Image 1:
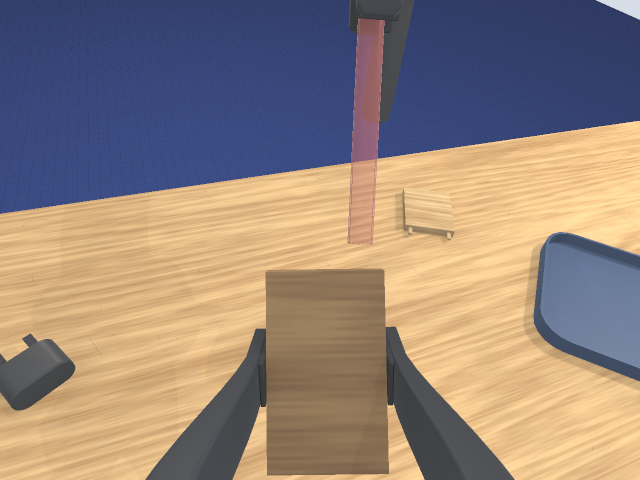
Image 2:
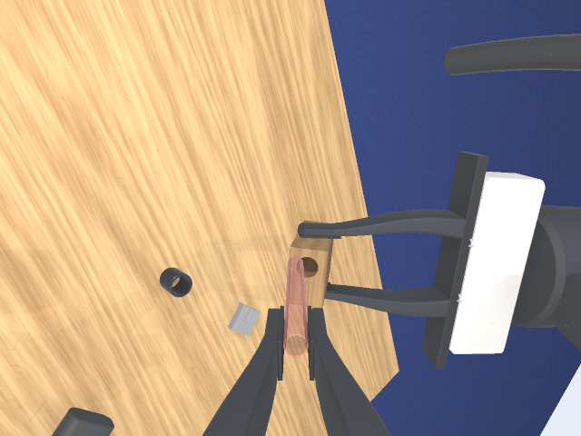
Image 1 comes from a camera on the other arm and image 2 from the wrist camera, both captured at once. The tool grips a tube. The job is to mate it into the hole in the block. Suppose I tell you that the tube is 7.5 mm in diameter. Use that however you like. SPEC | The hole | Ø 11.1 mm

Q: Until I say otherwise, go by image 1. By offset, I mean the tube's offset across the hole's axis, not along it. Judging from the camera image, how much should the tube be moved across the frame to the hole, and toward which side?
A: 4 mm toward the left
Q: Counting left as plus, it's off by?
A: -4 mm
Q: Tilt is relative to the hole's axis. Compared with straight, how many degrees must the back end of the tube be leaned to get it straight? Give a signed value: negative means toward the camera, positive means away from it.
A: +9°
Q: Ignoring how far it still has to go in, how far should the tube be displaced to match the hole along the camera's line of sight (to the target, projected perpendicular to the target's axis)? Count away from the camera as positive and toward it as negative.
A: -5 mm
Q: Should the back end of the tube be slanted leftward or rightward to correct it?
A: It should be slanted leftward.
